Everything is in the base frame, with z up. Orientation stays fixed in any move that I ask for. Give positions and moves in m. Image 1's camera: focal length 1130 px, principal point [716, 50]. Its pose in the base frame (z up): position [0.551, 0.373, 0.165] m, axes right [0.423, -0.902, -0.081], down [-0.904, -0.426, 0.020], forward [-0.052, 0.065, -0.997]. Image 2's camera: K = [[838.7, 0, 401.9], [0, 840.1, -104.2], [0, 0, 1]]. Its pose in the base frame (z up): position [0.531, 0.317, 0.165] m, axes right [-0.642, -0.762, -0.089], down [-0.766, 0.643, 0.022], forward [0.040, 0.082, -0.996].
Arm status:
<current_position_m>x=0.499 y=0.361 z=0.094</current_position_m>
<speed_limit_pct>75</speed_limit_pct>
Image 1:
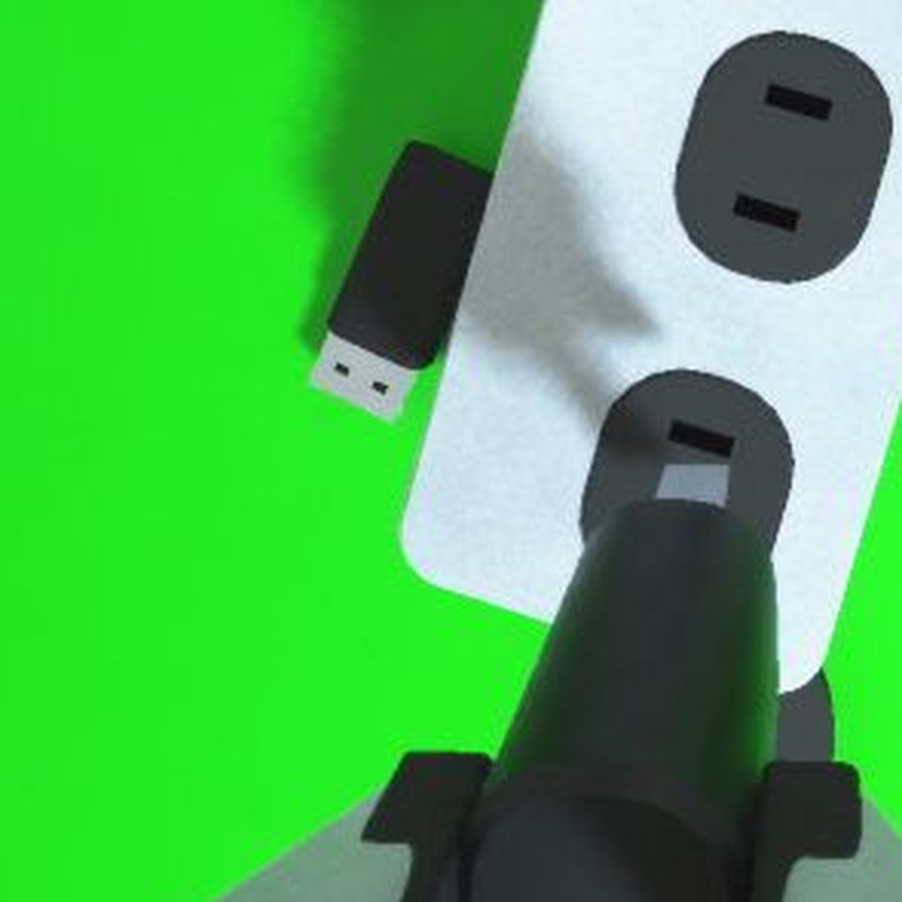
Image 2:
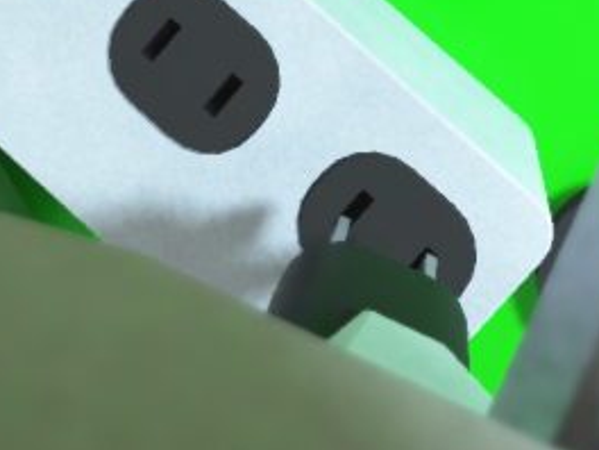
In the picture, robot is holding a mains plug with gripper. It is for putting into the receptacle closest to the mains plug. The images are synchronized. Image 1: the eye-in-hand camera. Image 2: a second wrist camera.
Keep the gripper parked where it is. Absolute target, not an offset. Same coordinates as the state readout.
x=0.499 y=0.361 z=0.094

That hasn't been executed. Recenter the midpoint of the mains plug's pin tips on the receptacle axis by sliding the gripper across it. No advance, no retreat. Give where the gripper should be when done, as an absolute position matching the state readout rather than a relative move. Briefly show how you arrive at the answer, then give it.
Now at x=0.499 y=0.361 z=0.094
Move by x=-0.002 y=0.002 z=0.000
x: 0.499 - 0.002 = 0.497
y: 0.361 + 0.002 = 0.363
z: 0.094 + 0.000 = 0.094
So: x=0.497 y=0.363 z=0.094
